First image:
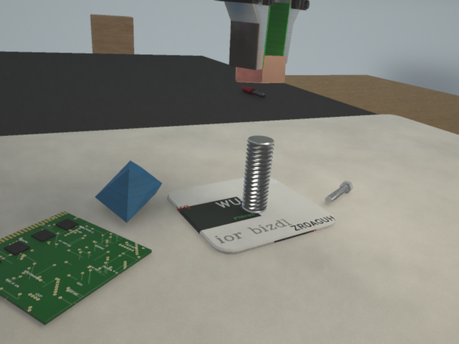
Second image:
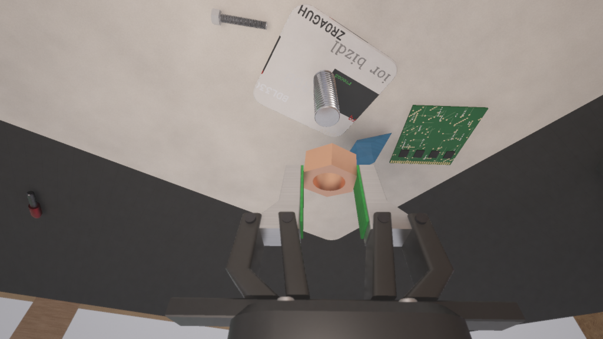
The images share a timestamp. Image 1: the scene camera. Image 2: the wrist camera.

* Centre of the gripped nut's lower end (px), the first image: (259, 81)
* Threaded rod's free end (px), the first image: (261, 139)
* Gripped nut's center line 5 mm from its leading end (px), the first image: (259, 72)
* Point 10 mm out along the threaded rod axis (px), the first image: (262, 122)
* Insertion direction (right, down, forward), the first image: [-0.07, 0.92, 0.38]
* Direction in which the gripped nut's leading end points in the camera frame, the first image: [-0.02, 0.96, 0.27]
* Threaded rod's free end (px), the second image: (327, 117)
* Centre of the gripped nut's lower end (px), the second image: (329, 161)
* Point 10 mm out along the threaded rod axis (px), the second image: (328, 128)
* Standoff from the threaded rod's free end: 32.2 mm
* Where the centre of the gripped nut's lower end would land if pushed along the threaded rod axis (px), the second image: (326, 123)
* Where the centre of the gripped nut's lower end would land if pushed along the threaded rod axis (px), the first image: (254, 137)

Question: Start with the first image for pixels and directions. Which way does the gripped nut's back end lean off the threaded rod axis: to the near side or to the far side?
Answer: Far side

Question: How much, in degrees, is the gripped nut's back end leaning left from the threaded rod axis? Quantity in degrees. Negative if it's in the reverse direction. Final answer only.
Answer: 3

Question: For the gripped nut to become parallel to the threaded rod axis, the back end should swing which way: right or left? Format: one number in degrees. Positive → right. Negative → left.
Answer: 3
